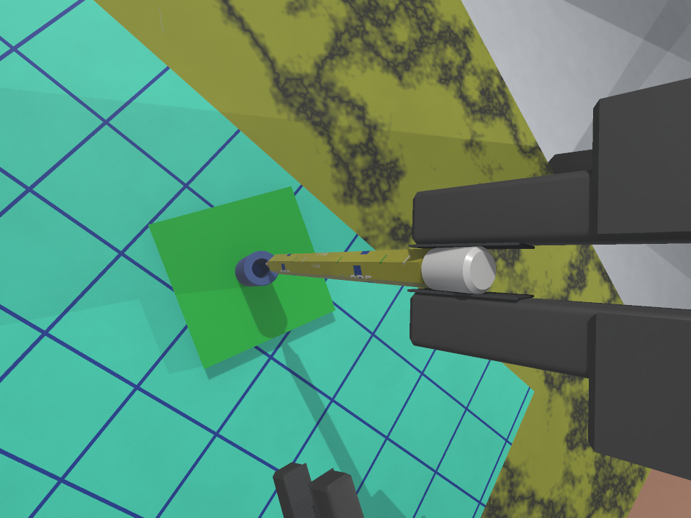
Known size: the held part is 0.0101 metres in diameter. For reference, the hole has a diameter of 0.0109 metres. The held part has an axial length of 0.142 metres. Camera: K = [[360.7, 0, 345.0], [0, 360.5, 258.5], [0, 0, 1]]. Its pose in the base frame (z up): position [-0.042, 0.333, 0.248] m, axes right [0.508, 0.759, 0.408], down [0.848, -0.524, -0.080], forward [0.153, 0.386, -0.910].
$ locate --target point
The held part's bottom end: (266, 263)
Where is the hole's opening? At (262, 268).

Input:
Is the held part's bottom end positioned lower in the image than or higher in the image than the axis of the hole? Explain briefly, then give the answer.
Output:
Leading end at (266, 263), hole at (262, 268)
Gap along the axis ≈ 2.9 mm
Pushed straight in, it lands at (265, 264)
Its miss has a component of 4.0 px toward the top of the picture
Scale that way ≈ 1.8 px/mm
Offset = 4.0 / 1.8 = 2.2 mm
Answer: higher
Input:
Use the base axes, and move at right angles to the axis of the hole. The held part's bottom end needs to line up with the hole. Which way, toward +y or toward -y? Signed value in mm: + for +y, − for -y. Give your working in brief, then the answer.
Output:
Move to the right ≈ -1.8 mm, along [0.56, 0.83, 0.00]
Move toward the bottom of the picture ≈ 2.2 mm, along [0.83, -0.56, 0.00]
y: -1.8 × 0.83 + 2.2 × -0.56 = -2.7 mm
Answer: -2.7
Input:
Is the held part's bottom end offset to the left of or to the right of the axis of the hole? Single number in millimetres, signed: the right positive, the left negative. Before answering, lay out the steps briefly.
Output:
Leading end at (266, 263), hole at (262, 268)
Gap along the axis ≈ 2.9 mm
Pushed straight in, it lands at (265, 264)
Its miss has a component of 3.2 px to the right
Scale that way ≈ 1.82 px/mm
Offset = 3.2 / 1.82 = 1.8 mm
Answer: 1.8
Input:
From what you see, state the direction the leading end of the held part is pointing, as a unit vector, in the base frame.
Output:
[-0.12, -0.05, -0.99]
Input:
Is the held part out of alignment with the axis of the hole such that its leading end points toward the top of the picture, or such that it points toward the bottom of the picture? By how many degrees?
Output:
up, 4 degrees
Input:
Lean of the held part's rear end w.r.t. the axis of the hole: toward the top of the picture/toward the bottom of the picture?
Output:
down
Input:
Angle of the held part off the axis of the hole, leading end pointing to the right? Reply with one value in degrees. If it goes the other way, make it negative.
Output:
-6
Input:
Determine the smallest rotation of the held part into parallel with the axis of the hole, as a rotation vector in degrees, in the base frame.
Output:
[3, -7, 0]
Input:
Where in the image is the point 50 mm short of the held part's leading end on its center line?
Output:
(303, 265)
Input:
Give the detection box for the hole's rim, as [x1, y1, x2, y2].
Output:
[252, 258, 271, 278]
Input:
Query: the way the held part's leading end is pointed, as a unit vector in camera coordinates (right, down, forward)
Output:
[-0.51, 0.00, 0.86]
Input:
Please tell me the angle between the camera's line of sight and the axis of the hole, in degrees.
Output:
12 degrees
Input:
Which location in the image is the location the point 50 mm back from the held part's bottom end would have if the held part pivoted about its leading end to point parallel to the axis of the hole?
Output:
(291, 256)
